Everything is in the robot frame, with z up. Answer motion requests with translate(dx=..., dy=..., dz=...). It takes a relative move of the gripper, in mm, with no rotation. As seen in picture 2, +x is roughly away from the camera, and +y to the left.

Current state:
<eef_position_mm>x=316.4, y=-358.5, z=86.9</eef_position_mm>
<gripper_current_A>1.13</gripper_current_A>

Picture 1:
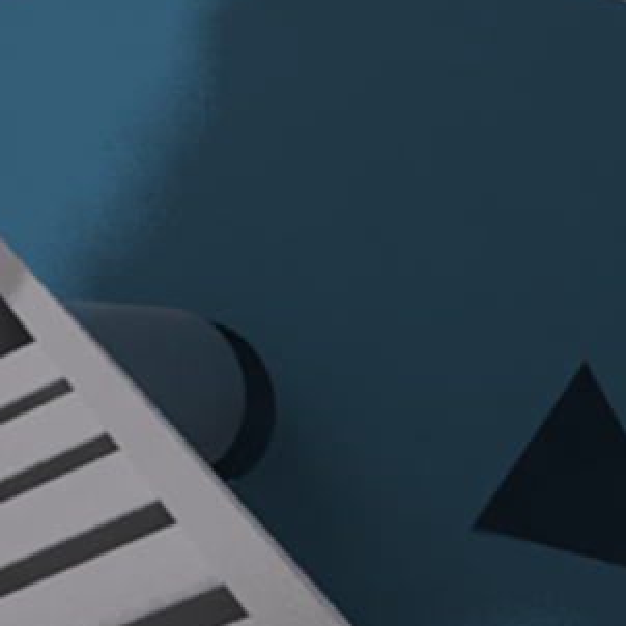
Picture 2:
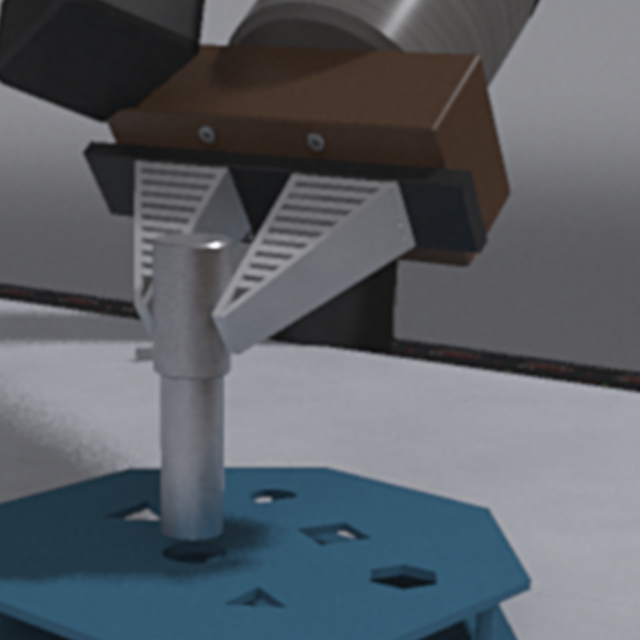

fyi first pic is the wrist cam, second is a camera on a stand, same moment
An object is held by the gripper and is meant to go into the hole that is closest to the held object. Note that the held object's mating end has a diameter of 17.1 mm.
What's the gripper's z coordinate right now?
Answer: 86.9 mm
